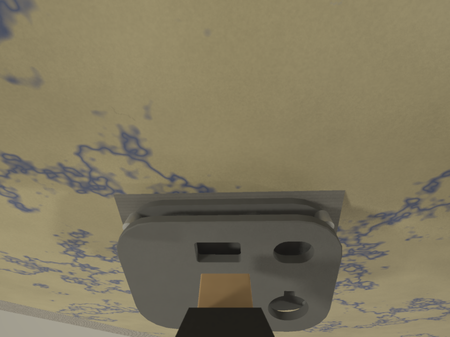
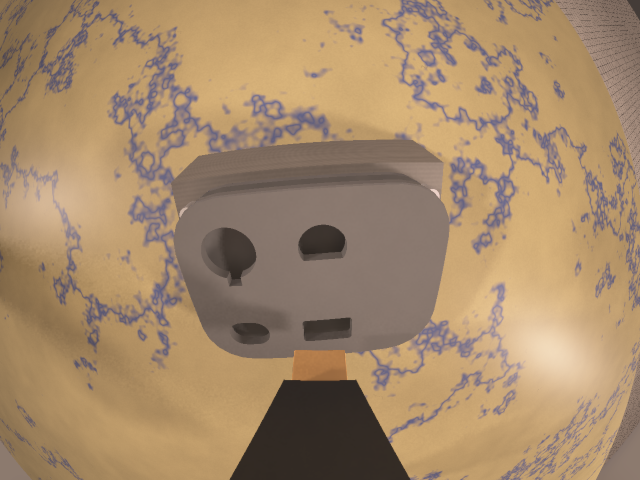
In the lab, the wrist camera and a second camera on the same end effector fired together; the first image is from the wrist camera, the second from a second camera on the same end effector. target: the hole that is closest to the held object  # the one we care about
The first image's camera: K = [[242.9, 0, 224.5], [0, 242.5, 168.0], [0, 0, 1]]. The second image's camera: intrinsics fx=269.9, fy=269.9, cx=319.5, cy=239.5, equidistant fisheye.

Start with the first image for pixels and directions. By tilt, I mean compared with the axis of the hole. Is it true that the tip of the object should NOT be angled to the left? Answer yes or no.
yes

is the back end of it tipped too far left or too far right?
right

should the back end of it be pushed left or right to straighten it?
left

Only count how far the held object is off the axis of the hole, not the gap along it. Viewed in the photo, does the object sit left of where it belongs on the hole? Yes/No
No

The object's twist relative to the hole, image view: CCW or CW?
CW
